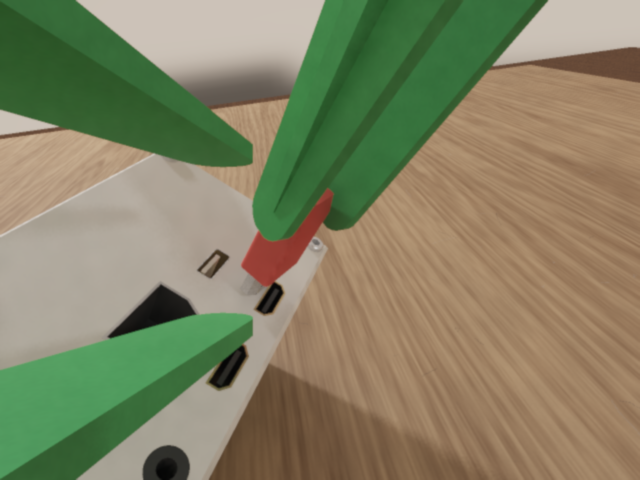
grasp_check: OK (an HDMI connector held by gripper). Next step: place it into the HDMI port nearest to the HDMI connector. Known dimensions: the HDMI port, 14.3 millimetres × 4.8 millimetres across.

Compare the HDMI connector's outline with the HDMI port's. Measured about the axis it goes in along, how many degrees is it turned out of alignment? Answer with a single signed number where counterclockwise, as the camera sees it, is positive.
-13 degrees
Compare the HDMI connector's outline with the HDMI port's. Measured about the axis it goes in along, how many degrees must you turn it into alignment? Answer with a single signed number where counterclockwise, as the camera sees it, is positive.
+13 degrees
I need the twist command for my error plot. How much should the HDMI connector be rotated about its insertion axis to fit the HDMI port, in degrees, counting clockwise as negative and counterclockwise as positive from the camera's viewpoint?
13°
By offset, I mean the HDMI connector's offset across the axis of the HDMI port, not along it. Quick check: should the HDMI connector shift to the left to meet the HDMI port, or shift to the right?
It should shift to the right.
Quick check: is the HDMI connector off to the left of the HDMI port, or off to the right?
It's off to the left.
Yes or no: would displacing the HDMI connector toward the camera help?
Yes
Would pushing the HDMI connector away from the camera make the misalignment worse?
Yes
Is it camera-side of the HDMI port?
No.
